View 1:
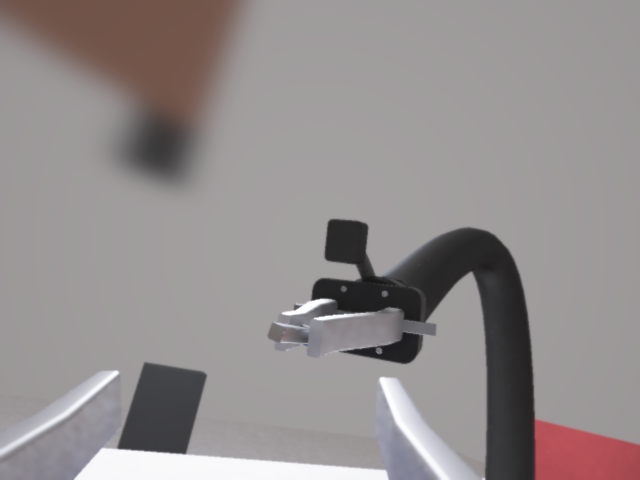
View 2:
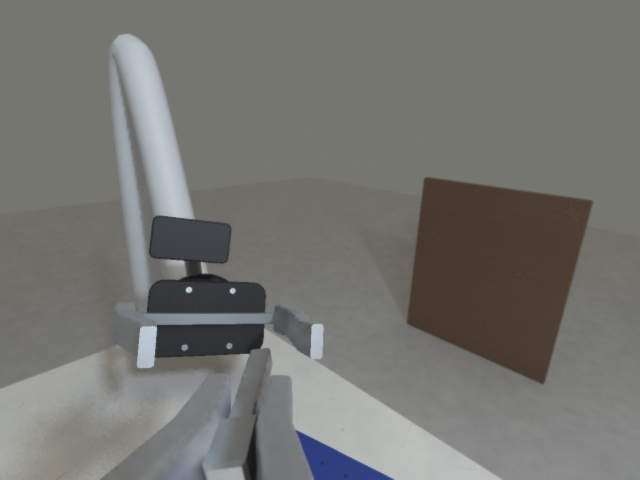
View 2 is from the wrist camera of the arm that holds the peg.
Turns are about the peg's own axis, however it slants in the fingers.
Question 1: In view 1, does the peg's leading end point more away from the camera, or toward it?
Toward
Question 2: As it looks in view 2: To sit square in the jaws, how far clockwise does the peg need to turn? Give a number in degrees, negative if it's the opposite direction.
10
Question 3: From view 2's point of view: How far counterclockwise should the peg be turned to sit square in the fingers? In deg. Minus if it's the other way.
-10
